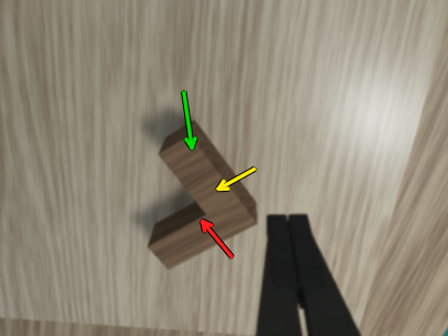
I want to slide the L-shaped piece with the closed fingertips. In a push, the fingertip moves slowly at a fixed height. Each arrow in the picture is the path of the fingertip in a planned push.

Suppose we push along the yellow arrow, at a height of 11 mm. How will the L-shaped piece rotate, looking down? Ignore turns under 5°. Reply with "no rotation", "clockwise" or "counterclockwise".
no rotation

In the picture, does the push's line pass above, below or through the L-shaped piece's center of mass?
Through it

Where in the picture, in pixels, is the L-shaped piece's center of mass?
(202, 201)

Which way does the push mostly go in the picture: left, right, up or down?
left

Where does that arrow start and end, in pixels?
From (254, 169) to (218, 189)
